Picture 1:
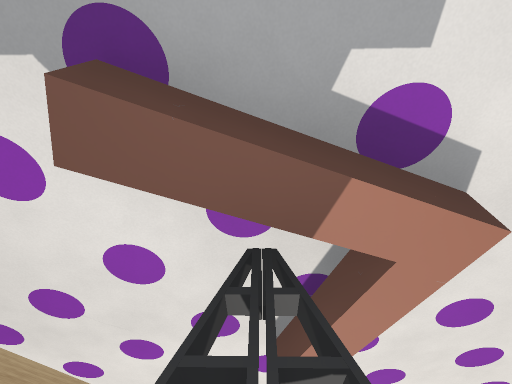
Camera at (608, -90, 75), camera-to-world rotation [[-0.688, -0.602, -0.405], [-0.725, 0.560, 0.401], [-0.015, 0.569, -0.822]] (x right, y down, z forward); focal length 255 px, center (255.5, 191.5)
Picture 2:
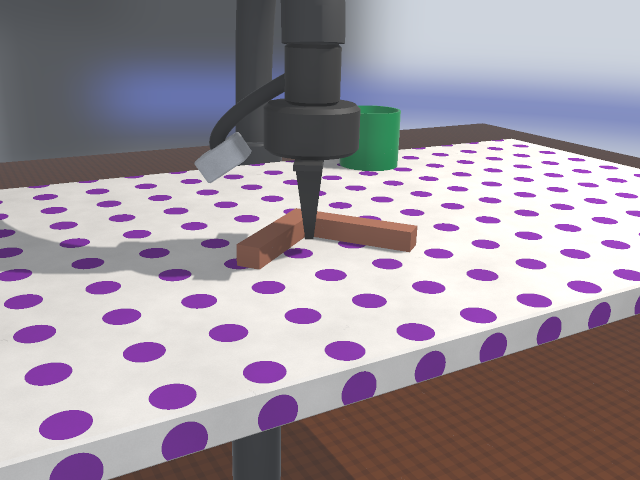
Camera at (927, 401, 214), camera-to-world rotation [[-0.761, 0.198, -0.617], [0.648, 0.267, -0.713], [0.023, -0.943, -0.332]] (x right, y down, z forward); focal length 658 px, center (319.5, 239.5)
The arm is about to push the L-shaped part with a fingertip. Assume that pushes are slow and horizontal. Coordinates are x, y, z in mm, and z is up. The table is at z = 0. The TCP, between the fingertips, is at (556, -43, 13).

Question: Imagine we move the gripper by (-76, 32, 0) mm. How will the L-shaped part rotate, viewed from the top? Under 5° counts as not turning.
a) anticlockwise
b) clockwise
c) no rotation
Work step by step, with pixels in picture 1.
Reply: The push goes from (261, 255) to (315, 355).
In picture 1, it goes mostly down.
The center of mass is at (318, 261). Projected to the push's height, it's at (320, 268).
The push's line passes left of the center of mass.
Pushing down, left of the center of mass, turns it counterclockwise.
Answer: a

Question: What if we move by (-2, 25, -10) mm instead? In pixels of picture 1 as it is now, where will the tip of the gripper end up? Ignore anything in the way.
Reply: (222, 268)

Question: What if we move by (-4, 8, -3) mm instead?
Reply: (253, 263)

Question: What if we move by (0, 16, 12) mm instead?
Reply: (228, 303)

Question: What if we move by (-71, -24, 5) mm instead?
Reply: (419, 323)
